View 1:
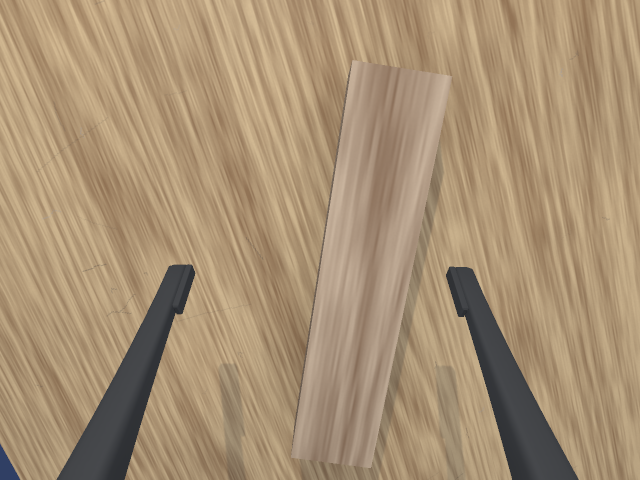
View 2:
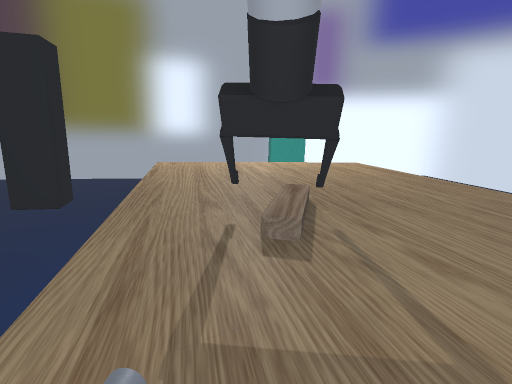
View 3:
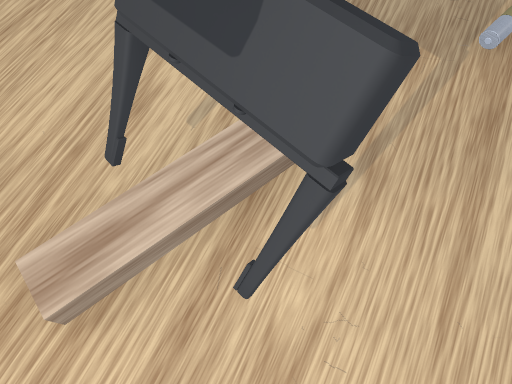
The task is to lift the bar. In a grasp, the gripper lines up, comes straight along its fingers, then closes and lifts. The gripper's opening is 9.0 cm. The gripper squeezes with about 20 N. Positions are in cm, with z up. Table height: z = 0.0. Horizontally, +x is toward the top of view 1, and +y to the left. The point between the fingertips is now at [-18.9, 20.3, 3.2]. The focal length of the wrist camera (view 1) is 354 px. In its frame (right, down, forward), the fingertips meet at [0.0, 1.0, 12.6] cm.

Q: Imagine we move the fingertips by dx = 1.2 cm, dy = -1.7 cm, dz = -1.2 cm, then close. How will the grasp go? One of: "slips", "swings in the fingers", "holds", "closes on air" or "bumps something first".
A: holds

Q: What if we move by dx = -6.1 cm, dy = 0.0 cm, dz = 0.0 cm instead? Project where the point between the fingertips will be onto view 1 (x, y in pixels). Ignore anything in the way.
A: [320, 420]

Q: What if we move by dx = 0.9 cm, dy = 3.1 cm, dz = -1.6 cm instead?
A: [241, 235]

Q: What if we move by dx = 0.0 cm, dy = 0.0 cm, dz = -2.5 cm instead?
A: [320, 252]

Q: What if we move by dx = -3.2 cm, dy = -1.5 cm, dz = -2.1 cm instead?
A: [354, 327]
